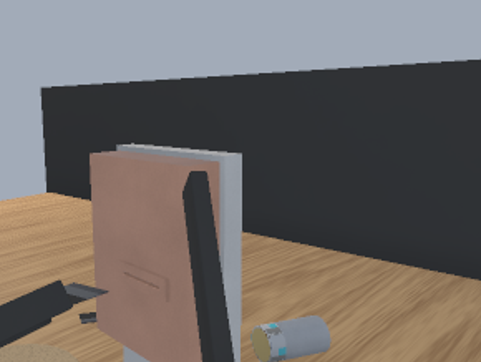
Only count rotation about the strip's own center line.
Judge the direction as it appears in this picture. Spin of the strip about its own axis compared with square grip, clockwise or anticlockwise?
clockwise
